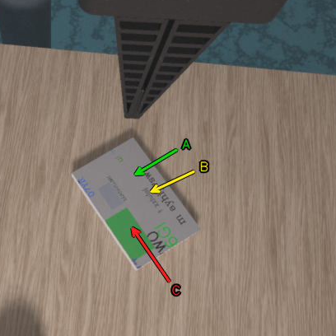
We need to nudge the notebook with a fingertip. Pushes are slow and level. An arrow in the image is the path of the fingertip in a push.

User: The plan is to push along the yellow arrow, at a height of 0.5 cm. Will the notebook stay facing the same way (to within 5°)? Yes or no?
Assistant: Yes
